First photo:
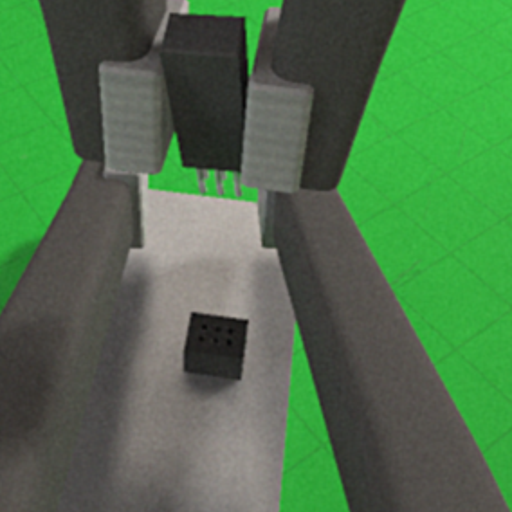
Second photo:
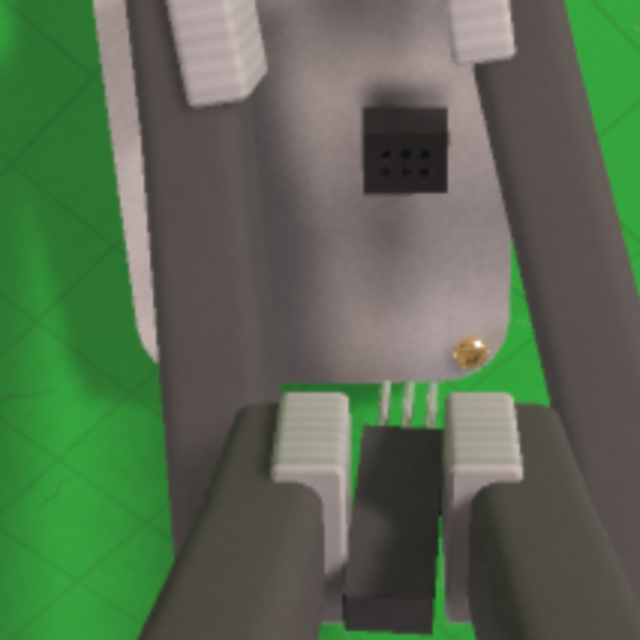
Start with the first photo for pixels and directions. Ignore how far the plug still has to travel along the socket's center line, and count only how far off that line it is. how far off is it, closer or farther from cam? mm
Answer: closer, 5 mm
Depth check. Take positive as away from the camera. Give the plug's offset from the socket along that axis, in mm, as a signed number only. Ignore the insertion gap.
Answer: -5
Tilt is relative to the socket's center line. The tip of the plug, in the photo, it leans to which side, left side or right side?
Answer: right
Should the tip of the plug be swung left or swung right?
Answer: It should be swung left.
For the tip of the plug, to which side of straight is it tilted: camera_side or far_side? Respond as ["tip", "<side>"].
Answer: ["tip", "far_side"]
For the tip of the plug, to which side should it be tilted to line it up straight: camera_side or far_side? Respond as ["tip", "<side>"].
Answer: ["tip", "camera_side"]
